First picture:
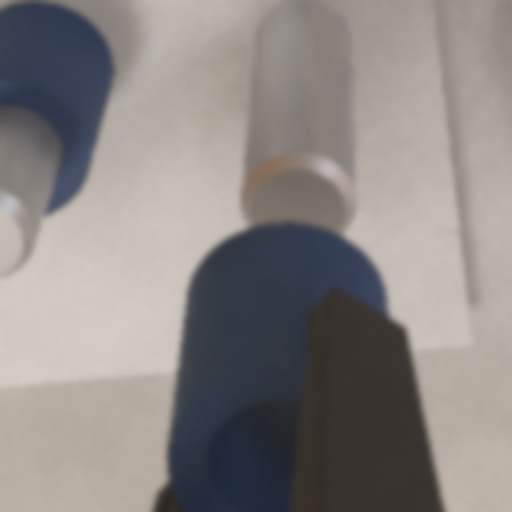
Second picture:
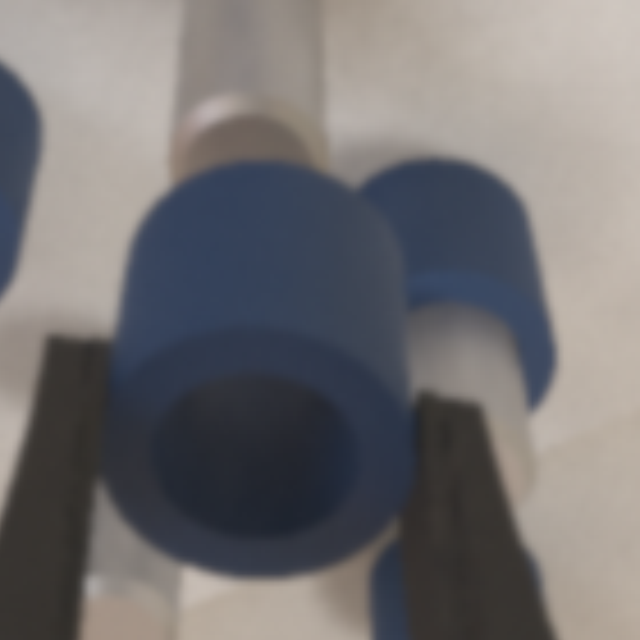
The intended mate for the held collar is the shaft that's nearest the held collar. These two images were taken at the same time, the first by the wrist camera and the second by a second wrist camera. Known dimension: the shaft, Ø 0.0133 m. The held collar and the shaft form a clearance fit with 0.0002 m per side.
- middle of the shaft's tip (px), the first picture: (298, 209)
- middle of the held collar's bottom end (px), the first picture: (286, 306)
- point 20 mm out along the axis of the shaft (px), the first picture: (293, 339)
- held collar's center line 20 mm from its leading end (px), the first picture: (283, 461)
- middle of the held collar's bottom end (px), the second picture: (264, 276)
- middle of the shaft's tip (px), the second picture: (248, 170)
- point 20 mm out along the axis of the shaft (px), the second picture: (244, 321)
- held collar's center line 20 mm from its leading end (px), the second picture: (255, 456)
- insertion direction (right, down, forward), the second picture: [0.02, -0.40, 0.92]
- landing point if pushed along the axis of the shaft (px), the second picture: (265, 174)
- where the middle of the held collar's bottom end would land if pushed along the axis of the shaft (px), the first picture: (290, 218)

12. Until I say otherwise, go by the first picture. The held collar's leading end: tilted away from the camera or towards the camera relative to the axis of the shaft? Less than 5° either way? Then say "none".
none

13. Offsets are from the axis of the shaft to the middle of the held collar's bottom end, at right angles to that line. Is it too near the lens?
No

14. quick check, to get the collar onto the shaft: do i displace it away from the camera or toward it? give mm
toward the camera, 1.2 mm

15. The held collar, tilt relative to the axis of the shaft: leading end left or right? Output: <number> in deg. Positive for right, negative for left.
-1

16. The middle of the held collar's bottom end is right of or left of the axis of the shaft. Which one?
left
